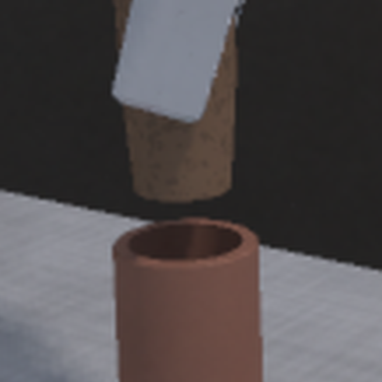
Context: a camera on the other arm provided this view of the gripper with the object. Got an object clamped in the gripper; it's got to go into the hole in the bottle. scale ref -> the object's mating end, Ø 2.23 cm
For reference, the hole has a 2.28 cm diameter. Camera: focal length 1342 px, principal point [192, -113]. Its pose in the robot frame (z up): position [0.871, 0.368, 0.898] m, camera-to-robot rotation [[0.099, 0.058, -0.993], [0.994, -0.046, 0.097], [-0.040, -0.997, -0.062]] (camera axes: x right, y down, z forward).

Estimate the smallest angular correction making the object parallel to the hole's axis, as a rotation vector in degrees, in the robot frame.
[0, 0, 0]
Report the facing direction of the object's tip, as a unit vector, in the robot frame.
[0.00, 0.00, -1.00]
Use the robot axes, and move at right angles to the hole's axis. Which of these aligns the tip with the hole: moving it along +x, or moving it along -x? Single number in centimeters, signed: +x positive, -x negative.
0.01
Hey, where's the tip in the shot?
[182, 187]
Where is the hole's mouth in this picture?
[185, 241]
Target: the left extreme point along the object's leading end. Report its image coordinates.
[134, 189]
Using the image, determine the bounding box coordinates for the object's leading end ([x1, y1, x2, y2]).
[134, 173, 230, 201]
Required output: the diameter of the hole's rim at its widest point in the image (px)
116
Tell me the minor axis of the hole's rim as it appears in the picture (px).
38
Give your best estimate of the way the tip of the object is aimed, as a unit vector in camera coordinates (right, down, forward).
[0.04, 1.00, 0.06]
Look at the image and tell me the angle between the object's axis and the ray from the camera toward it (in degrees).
74
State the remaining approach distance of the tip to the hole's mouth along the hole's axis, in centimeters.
1.08 cm
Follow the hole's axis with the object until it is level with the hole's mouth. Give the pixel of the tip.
[184, 241]
